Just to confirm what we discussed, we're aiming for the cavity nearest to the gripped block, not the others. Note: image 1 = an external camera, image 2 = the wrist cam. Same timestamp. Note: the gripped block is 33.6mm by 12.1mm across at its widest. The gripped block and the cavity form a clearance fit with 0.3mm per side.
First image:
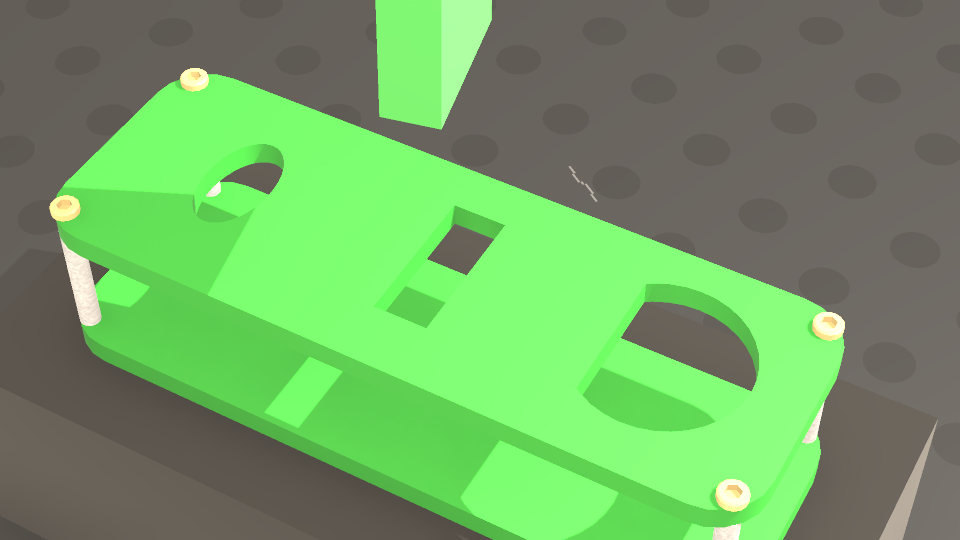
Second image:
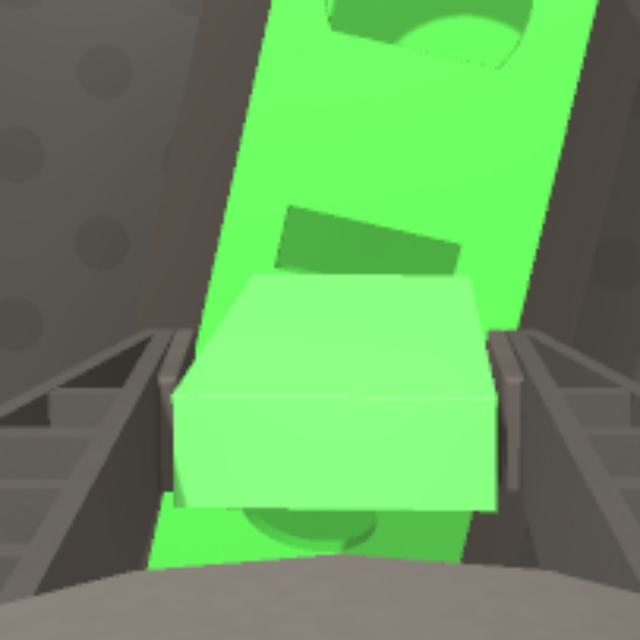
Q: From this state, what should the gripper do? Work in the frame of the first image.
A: Turn the gripped block 12.9 deg clockwise, as seen from its rear end. Then push it straight in.
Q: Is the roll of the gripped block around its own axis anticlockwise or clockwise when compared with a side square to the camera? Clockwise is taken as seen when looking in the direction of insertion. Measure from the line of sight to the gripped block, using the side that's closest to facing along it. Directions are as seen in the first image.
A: clockwise
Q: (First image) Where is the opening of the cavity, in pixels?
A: (440,264)
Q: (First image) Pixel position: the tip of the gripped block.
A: (436,67)
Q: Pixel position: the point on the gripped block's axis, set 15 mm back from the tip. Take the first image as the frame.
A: (436,5)
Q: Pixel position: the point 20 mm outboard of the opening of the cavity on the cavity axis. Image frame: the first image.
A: (439,198)
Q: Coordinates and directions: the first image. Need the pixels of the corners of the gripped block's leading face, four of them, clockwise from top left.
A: (432,9), (491,20), (441,130), (379,117)
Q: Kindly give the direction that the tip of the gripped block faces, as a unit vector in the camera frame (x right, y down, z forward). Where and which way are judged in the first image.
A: [-0.01, 0.69, 0.72]
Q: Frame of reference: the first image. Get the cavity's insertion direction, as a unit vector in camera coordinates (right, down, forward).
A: [0.00, 0.68, 0.73]
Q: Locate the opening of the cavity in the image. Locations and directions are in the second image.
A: (367,256)
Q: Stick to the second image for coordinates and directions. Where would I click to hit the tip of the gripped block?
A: (361,312)
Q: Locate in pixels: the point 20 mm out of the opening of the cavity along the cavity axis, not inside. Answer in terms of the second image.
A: (365,274)
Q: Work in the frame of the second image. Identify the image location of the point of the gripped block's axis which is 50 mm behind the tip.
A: (346,390)
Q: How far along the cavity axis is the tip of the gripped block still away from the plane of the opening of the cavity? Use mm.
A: 55.1 mm
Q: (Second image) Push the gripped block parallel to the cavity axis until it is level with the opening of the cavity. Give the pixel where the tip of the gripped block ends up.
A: (367,255)
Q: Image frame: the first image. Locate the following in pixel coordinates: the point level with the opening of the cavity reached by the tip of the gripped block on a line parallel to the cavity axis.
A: (441,264)
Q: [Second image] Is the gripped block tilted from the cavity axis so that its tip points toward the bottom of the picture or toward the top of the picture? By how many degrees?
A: down, 0.6 deg
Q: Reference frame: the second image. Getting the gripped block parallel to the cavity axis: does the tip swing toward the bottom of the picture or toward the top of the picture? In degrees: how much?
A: up, 0.6 deg
